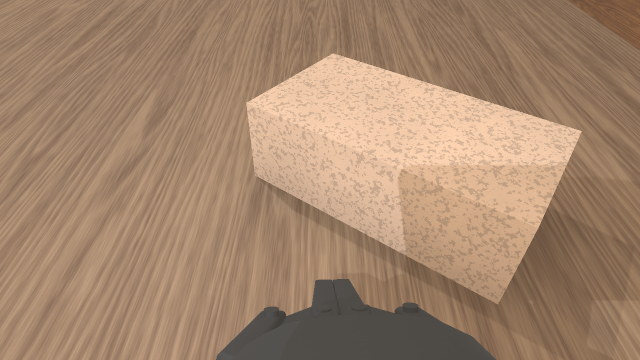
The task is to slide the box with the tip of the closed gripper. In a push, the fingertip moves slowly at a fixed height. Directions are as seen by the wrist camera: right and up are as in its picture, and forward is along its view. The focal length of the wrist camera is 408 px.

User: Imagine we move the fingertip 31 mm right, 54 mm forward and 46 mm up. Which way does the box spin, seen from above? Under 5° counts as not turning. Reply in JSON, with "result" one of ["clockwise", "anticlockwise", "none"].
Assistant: {"result": "none"}
